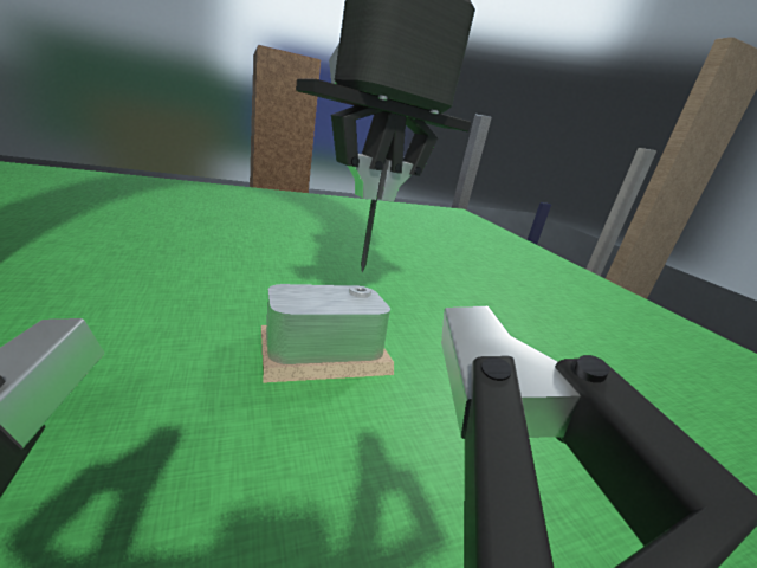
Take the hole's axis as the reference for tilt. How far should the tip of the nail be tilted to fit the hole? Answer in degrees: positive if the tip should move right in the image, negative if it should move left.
+2°
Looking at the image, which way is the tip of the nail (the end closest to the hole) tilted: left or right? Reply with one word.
left
